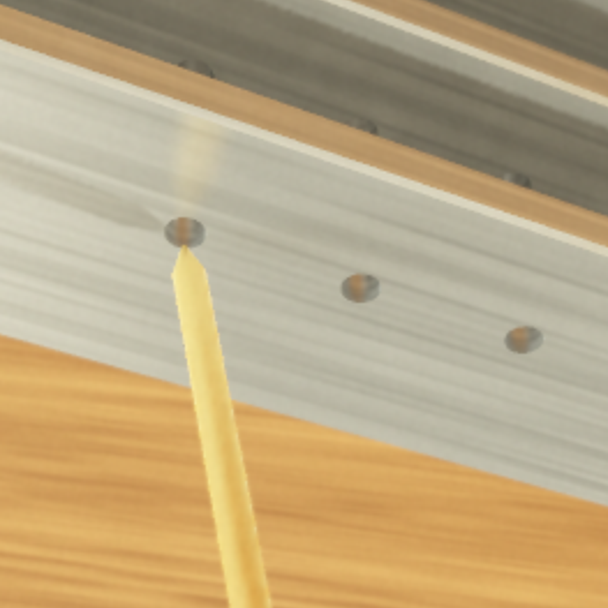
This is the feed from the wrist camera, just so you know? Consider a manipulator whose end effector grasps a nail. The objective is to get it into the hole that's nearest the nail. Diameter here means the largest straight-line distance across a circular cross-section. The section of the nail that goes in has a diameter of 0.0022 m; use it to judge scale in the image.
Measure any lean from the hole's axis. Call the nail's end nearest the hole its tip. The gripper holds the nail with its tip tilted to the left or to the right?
The tip is tilted to the left.
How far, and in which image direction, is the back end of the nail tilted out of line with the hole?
8° to the right
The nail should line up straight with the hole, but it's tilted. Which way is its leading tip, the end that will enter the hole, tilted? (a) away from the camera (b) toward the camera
a
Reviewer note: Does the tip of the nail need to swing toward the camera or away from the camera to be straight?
The tip needs to swing 13° toward the camera.
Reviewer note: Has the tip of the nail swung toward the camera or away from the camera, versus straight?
The tip has swung 13° away from the camera.
